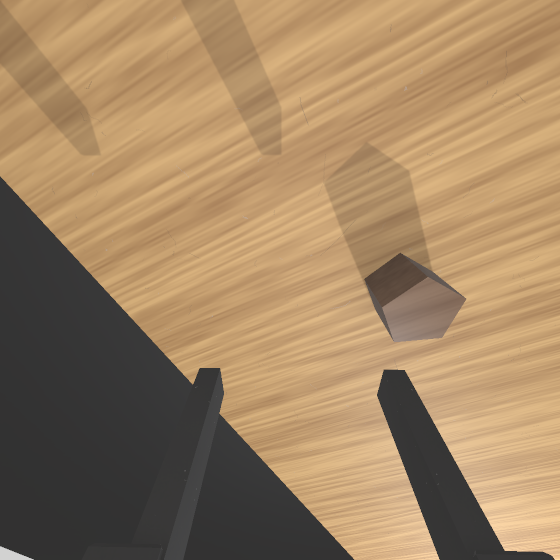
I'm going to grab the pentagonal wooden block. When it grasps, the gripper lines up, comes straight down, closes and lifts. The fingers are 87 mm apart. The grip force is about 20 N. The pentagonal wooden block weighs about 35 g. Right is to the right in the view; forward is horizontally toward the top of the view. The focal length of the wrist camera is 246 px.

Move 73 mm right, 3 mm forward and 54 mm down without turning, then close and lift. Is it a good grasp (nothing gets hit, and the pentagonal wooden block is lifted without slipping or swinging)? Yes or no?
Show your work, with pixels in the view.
Open fingertips: (336, 318) and (454, 318)
Their height above the table: 13 mm
Way in: clear.
The fingers overlap it by 25 mm from their tips.
Width at the pads: 35 mm
Once gripped, the pads press on it about 20° from head-on.
Weight: about 35 g
Center of mass: (408, 297), 18 mm horizontally from the middle of where it's gripped
The pads can hold that.
Answer: Yes
